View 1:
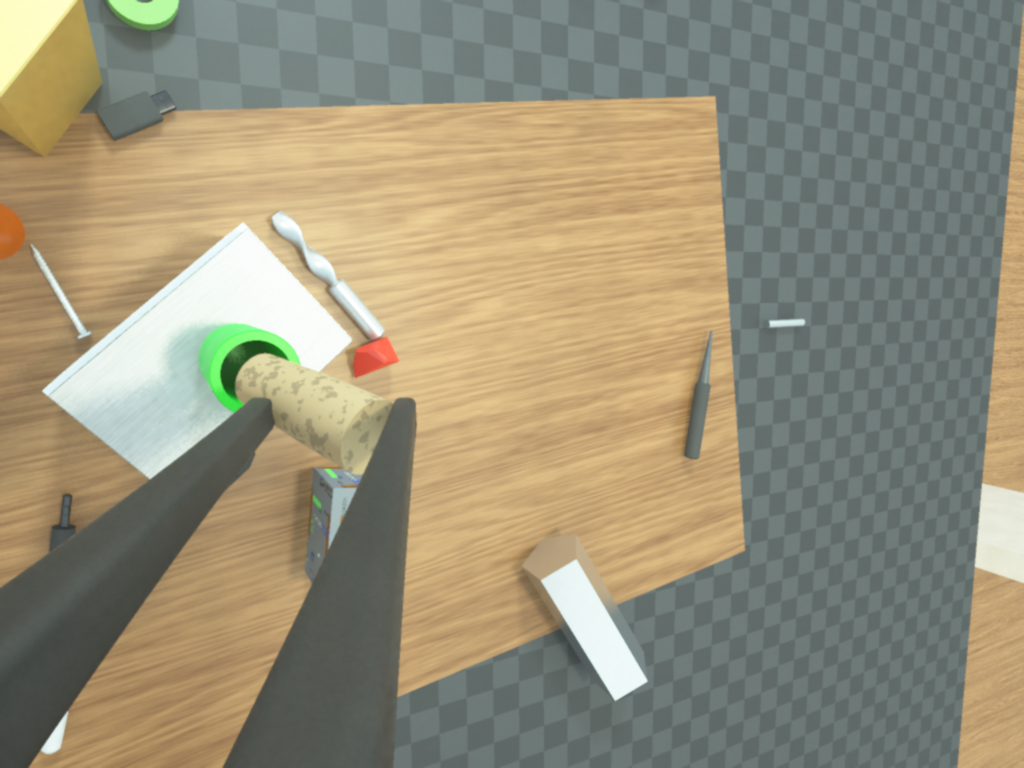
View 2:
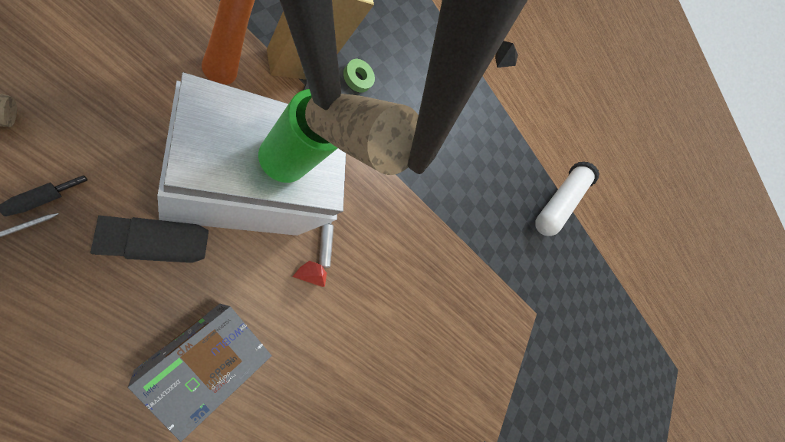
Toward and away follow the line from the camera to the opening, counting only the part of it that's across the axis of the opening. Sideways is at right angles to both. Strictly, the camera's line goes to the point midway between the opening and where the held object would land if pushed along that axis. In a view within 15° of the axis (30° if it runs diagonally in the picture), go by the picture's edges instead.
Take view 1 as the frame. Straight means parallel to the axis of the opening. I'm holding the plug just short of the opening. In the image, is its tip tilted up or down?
Up

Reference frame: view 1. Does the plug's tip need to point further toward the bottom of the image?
Yes

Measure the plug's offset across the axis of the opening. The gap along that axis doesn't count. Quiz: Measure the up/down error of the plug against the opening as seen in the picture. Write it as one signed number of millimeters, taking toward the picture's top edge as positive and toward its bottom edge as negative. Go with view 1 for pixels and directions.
-1.1 mm

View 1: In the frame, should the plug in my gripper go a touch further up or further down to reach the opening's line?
up

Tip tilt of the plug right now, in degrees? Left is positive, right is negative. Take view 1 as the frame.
+29°
